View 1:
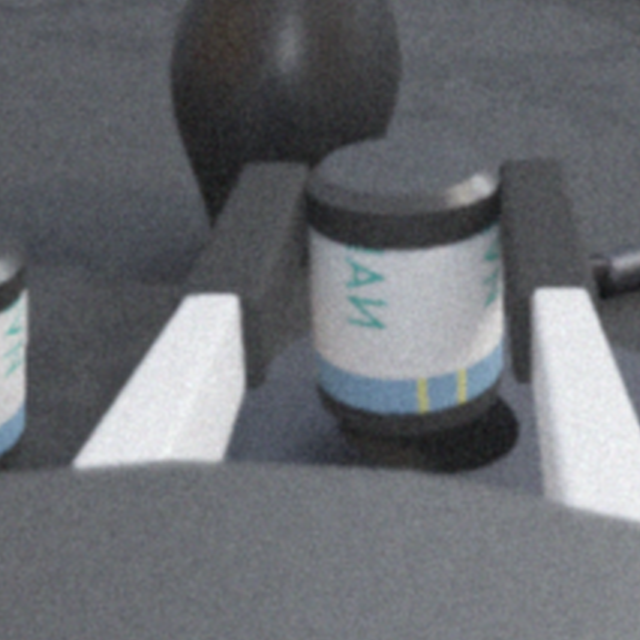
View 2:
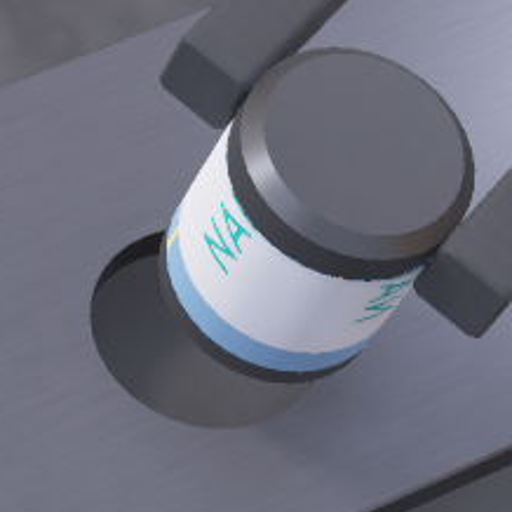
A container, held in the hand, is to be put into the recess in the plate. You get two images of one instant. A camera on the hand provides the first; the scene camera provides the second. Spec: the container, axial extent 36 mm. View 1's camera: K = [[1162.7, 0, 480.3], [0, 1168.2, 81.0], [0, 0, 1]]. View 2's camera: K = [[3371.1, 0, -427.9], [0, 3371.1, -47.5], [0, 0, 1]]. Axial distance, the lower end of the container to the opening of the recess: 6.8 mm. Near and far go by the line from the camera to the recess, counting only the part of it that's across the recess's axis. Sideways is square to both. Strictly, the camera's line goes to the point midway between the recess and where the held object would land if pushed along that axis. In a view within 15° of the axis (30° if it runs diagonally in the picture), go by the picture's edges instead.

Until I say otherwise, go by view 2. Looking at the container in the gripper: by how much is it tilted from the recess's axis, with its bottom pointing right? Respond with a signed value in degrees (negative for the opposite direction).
-7
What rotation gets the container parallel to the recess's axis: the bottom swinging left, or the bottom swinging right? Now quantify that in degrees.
right, 7°
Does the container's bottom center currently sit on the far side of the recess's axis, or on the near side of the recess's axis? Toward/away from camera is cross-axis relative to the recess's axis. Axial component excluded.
far side
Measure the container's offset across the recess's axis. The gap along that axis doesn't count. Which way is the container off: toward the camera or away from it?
Away from the camera, 4 mm.
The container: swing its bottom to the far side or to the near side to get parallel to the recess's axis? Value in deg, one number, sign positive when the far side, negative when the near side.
-2
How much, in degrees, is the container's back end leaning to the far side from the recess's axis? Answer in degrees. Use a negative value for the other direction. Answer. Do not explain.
-2
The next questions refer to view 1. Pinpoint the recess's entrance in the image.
(428, 419)
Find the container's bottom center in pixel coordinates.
(410, 395)
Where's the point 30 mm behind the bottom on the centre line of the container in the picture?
(404, 204)
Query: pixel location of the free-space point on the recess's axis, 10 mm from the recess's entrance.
(435, 360)
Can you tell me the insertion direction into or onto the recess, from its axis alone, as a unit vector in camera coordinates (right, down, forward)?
[-0.12, 0.96, 0.27]
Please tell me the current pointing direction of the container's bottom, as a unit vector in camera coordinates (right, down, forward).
[0.01, 0.96, 0.27]
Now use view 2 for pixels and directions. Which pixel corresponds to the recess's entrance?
(206, 326)
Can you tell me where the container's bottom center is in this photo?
(263, 287)
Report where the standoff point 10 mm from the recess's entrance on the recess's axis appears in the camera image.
(222, 283)
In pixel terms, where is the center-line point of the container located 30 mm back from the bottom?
(345, 169)
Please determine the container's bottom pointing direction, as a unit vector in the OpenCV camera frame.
[-0.14, 0.53, 0.84]
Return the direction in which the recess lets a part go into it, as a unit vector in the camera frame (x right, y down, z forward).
[-0.04, 0.60, 0.80]
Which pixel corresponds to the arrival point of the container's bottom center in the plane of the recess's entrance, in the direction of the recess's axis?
(252, 316)
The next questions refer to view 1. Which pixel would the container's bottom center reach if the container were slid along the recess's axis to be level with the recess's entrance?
(405, 435)
